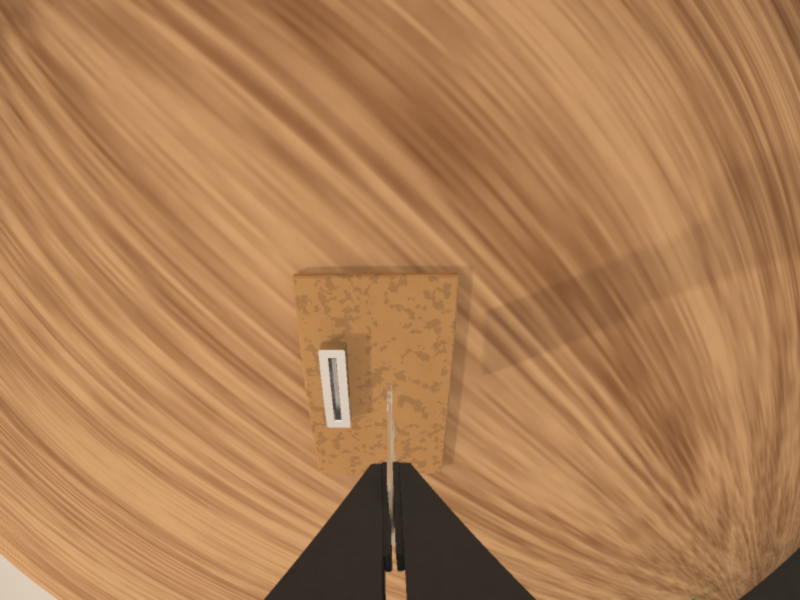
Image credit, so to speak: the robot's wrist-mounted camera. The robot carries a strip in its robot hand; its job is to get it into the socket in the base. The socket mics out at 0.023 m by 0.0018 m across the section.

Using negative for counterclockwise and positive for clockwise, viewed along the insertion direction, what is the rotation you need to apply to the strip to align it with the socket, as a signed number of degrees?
+2°
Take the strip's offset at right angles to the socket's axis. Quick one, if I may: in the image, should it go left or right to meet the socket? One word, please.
left
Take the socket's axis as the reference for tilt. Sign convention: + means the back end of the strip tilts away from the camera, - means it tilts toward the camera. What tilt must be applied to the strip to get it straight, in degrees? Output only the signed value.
+2
